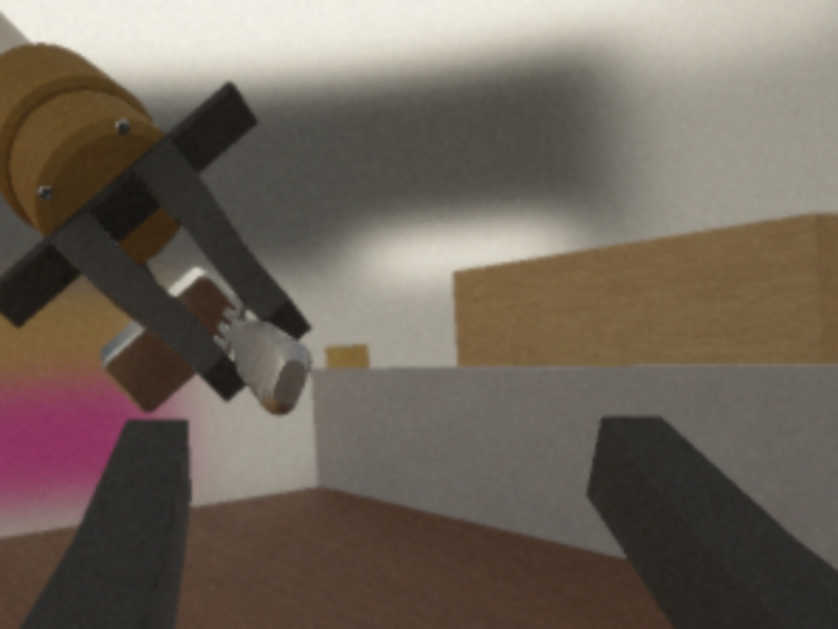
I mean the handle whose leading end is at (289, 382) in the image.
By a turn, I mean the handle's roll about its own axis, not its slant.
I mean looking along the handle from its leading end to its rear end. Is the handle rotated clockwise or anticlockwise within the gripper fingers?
Anticlockwise
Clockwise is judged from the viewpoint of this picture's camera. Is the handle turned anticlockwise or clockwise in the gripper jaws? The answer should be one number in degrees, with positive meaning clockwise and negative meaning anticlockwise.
-29
